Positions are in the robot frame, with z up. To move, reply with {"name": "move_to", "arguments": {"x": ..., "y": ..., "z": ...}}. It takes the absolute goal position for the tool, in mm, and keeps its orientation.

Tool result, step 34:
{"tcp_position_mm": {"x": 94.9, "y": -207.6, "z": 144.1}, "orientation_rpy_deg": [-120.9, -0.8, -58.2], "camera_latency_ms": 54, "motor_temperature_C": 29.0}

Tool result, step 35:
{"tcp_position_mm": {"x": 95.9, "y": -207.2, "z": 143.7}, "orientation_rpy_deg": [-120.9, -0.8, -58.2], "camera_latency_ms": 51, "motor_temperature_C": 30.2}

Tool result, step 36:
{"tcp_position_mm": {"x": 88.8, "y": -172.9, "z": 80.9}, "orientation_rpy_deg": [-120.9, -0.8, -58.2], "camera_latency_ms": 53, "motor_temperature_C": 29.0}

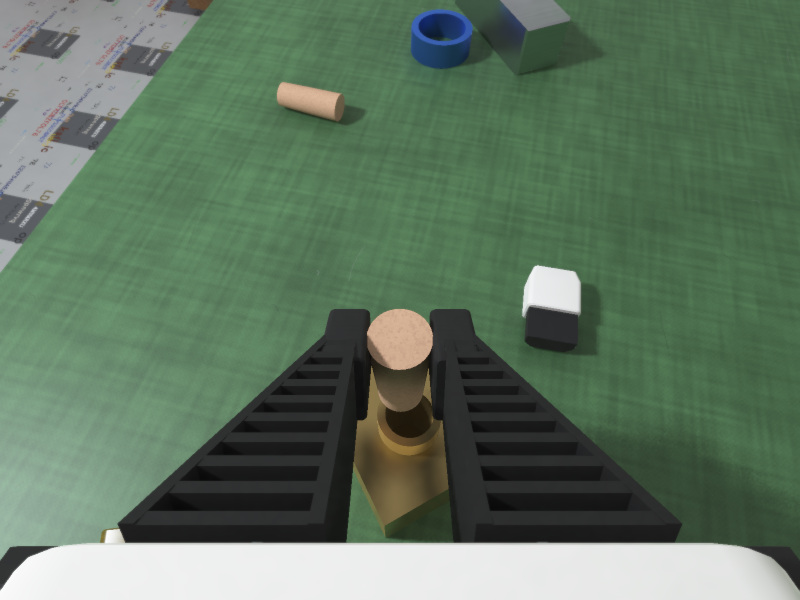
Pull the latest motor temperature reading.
29.0 C

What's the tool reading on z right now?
80.9
